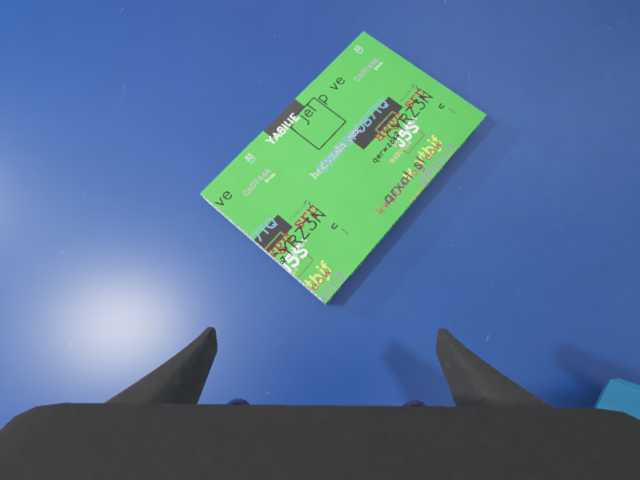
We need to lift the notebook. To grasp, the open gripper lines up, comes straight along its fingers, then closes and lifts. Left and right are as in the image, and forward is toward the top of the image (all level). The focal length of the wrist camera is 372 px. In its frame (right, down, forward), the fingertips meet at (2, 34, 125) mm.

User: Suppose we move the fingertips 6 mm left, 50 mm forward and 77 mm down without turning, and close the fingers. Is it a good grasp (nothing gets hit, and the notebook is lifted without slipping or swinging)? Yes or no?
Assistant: No
